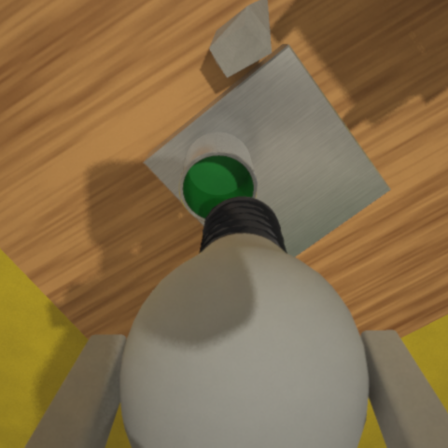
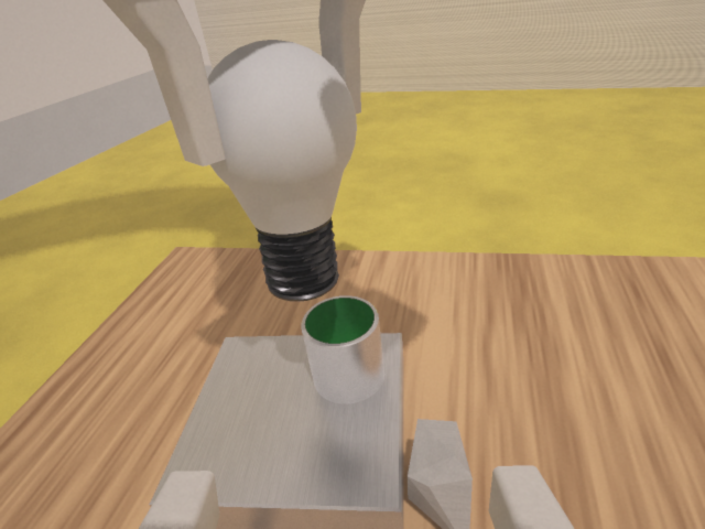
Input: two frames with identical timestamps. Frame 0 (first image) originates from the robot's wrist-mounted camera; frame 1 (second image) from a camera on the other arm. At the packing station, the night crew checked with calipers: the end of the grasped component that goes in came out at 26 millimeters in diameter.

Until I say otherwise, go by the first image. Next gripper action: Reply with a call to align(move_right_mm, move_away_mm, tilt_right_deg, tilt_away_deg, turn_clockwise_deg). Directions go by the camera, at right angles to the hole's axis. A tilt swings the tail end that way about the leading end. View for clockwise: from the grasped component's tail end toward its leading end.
align(-7.2, -7.6, 3, 0, 0)
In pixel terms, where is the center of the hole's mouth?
(218, 189)
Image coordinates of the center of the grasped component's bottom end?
(242, 230)
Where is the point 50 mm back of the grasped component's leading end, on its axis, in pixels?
(243, 346)
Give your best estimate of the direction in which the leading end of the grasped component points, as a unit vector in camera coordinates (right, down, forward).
[-0.01, -0.32, 0.95]
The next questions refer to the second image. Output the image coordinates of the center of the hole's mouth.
(339, 319)
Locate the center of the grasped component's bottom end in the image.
(303, 282)
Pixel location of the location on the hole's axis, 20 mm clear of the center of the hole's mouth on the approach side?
(332, 276)
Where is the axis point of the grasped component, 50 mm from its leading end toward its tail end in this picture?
(281, 142)
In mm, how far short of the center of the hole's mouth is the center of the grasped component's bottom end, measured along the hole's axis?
19.1 mm
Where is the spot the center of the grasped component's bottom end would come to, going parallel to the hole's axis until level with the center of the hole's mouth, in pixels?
(311, 322)
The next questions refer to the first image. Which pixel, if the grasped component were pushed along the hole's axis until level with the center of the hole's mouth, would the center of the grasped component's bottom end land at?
(239, 206)
